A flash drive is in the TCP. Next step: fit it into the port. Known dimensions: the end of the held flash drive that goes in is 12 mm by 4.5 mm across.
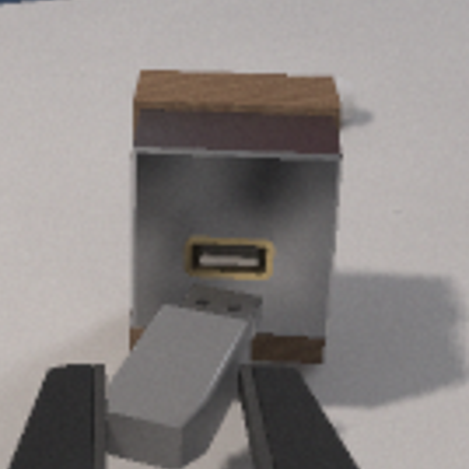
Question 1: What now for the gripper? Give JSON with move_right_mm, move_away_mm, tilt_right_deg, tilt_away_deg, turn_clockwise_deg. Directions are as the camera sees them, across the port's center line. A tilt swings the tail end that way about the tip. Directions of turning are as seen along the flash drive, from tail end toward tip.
{"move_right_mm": 0.1, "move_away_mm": -4.0, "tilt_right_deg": 16, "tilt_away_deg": -1, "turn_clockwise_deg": 0}
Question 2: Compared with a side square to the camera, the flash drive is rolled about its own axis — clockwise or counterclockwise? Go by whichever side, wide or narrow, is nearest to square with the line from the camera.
Counterclockwise
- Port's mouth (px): (228, 258)
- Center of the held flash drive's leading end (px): (227, 301)
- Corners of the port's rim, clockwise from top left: (191, 242), (267, 246), (265, 274), (190, 270)
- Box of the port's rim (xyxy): [190, 242, 267, 274]
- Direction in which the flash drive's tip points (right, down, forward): [0.38, -0.33, 0.87]
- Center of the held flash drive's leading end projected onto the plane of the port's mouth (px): (227, 279)
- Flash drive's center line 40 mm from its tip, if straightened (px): (226, 445)
